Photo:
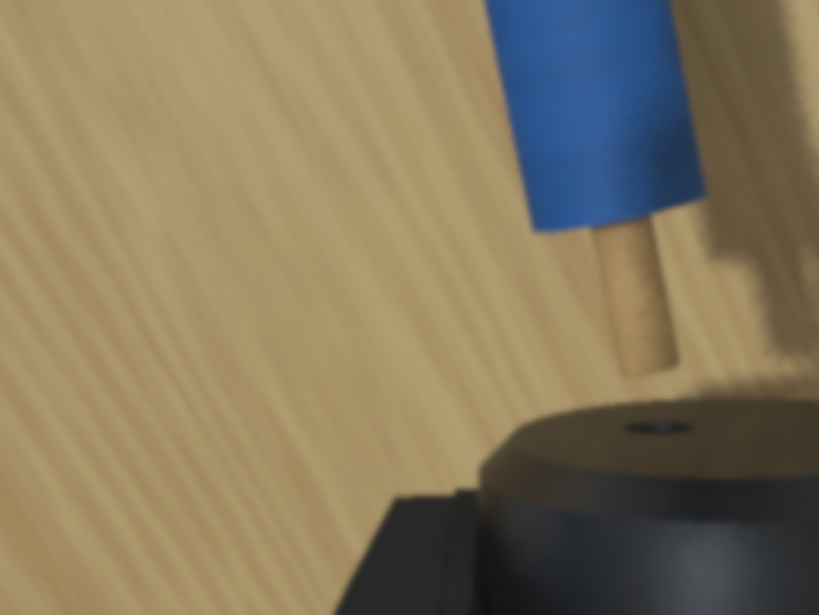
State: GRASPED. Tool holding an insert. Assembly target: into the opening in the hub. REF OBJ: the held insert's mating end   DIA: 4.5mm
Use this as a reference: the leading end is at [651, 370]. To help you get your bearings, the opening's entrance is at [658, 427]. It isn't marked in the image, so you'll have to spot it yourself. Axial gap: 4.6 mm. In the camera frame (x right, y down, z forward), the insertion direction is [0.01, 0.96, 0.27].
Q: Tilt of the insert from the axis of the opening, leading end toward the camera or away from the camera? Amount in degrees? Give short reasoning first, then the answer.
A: If it were straight, the insert would be seen about 81° from end-on
It's seen about 81° from end-on
Its tail end leans 81 - 81 = 0°
=> 0°
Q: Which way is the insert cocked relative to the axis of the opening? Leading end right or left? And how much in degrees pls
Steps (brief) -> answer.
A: Leading end at [651, 370]
20 mm back along its center line: [595, 93]
If it were straight, that would be at [648, 87]
The difference has a component of 53.2 px left
At about 14.25 px/mm, that's 53.2 / 14.25 = 3.7 mm
Its tail end leans asin(3.7 / 20) = 11° that way, so its leading end points right
=> Right, 11°
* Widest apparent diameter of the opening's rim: 68 px
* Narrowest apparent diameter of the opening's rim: 12 px
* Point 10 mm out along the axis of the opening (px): [657, 293]
